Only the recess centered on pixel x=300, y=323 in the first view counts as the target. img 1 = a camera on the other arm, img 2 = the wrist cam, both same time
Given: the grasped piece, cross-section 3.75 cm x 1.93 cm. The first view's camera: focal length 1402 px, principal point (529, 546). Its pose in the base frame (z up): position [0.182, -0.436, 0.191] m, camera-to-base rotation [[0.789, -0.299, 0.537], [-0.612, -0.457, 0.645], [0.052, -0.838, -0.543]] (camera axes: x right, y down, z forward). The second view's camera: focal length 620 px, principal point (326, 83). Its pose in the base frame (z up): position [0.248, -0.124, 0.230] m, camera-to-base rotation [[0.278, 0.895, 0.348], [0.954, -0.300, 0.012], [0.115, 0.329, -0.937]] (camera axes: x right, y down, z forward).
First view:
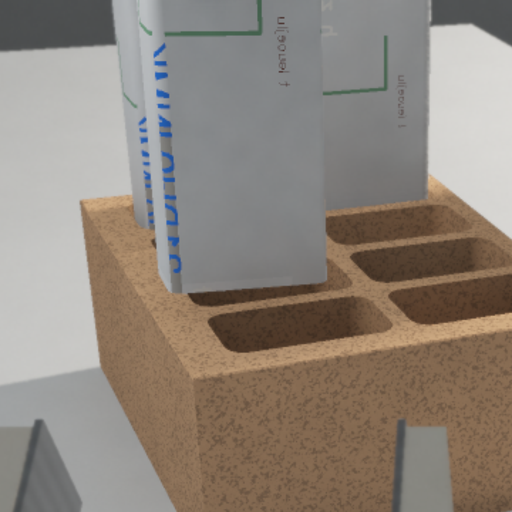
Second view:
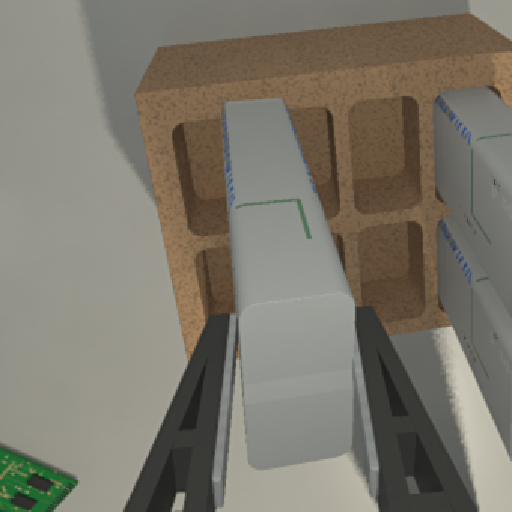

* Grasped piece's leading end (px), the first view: (242, 276)
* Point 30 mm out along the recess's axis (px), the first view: (296, 200)
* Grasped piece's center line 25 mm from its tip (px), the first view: (237, 170)
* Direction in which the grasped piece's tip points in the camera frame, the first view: [-0.05, 0.88, 0.47]
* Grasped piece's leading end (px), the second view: (256, 157)
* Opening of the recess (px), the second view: (216, 178)
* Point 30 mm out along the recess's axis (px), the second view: (210, 231)
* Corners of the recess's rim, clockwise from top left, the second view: (169, 124), (243, 115), (259, 229), (190, 238)
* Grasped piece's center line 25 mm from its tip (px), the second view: (264, 200)
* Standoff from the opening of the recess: 7.7 mm
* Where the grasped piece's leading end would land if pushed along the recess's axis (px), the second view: (256, 146)
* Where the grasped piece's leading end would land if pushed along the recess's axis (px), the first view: (244, 306)

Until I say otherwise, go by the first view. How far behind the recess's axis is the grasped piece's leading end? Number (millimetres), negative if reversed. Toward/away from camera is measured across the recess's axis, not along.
10.6

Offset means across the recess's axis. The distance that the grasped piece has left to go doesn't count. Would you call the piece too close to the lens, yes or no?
No

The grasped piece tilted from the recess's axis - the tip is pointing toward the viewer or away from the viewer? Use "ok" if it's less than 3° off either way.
Toward

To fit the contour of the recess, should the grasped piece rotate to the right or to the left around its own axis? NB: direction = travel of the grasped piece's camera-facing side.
Right

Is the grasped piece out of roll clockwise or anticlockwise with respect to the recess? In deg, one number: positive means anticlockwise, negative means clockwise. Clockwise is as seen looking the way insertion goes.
-4.5

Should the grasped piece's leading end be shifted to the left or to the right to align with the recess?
Right

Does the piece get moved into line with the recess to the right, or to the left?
right
